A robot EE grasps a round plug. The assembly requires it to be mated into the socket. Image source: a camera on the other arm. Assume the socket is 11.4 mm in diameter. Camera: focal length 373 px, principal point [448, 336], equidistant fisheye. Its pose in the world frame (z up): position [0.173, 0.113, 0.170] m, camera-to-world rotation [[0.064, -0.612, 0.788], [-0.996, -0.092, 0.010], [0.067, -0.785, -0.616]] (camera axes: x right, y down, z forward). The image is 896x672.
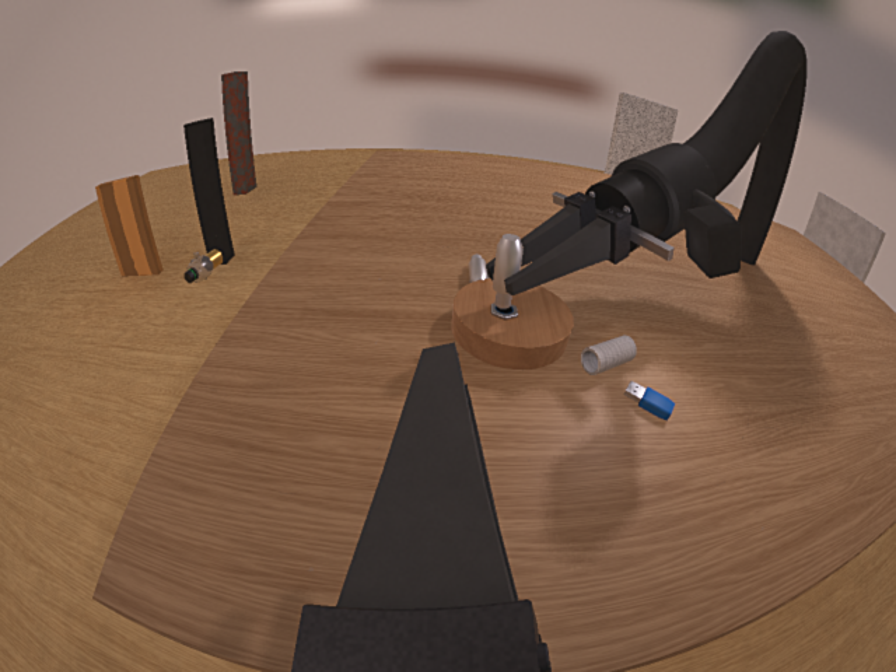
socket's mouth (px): [504, 308]
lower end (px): [502, 305]
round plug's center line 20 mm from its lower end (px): [505, 279]
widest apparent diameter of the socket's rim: 16 px
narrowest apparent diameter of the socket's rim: 9 px
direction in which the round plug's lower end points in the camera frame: [-0.04, 0.80, 0.60]
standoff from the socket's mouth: 5.0 mm
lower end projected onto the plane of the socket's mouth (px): [501, 312]
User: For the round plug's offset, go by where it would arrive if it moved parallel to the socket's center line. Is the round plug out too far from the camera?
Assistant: No
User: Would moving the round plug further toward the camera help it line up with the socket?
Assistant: No
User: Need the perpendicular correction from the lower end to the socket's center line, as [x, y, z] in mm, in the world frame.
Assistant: [4.3, -2.4, 0.0]
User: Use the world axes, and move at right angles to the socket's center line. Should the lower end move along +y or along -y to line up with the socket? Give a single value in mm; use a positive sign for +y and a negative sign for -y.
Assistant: -2.4
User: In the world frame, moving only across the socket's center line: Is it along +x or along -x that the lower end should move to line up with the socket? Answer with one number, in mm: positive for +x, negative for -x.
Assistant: 4.3
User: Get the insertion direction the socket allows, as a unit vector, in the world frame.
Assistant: [0.00, 0.00, -1.00]
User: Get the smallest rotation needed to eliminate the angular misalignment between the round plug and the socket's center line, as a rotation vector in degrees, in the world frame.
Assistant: [2, -1, 0]
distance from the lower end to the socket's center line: 4.9 mm
